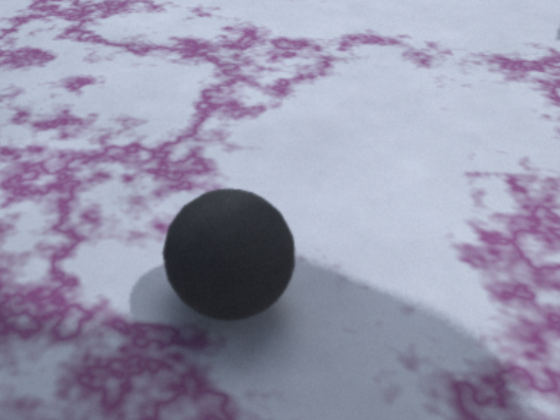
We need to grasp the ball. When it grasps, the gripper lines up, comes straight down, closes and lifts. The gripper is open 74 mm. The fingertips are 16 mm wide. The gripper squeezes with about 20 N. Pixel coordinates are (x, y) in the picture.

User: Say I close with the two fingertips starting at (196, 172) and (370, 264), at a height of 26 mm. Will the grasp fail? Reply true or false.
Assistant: true
